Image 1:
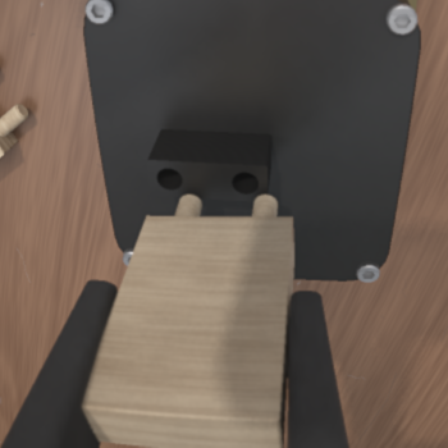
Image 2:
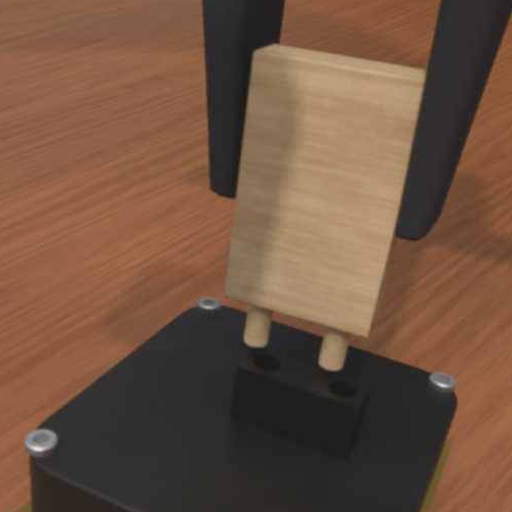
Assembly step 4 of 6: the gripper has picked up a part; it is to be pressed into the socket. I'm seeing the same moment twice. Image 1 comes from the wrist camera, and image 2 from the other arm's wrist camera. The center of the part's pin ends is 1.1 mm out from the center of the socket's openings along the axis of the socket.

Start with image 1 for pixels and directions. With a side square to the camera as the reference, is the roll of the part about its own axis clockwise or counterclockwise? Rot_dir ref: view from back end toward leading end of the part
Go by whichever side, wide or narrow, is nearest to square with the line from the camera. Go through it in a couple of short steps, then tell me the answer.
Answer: Across its leading end, its midline runs from [180, 202] to [277, 202]
Square to the camera, that would run from [180, 192] to [276, 213]
So it's rolled about 15° counterclockwise
=> counterclockwise

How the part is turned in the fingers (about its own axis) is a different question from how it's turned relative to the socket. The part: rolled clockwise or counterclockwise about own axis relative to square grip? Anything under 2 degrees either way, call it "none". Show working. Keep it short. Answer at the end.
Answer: Across its leading end, its midline runs from [180, 202] to [277, 202]
Square in the fingers, that would run from [179, 199] to [277, 205]
So it's rolled about 4° counterclockwise
=> counterclockwise

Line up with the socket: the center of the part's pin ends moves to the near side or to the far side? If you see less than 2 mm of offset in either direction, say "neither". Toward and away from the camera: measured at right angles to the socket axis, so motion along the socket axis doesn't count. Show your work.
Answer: Image 1: leading end at [228, 202], socket at [207, 181]
Image 2: leading end at [292, 354], socket at [304, 375]
Let g be the gap along the axis, d the offset away from image 1's camera, and s the offset to the right in image 1
s ≈ 6.0 mm
In image 1 it looks 3.6 mm out along the axis: 0.6 g + 0.8 d - 0.03 s = 3.6
In image 2 it looks 4.3 mm out along the axis: 0.85 g + 0.47 d + 0.25 s = 4.3
Solving: g = 1.2 mm, d = 3.9 mm
=> near side

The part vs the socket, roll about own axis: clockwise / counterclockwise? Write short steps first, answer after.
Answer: Across its leading end, its midline runs from [180, 202] to [277, 202]
Matched to the socket, that would run from [179, 199] to [277, 205]
So it's rolled about 4° counterclockwise
=> counterclockwise
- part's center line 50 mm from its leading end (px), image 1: [193, 373]
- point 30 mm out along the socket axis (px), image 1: [184, 269]
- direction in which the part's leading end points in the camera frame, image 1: [0.03, -0.51, 0.86]
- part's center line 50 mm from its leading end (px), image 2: [333, 132]
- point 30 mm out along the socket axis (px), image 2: [328, 249]
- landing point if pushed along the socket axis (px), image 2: [291, 358]
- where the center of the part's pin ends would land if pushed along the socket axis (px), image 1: [228, 199]
